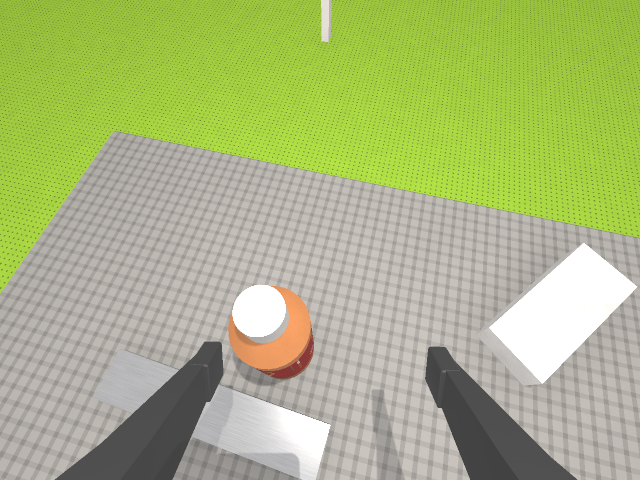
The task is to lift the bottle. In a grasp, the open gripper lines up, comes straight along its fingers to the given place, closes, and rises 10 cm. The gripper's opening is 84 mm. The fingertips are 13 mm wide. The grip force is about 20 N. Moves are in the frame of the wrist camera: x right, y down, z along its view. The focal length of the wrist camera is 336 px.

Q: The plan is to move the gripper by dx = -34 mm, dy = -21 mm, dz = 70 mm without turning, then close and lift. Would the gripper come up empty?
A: No
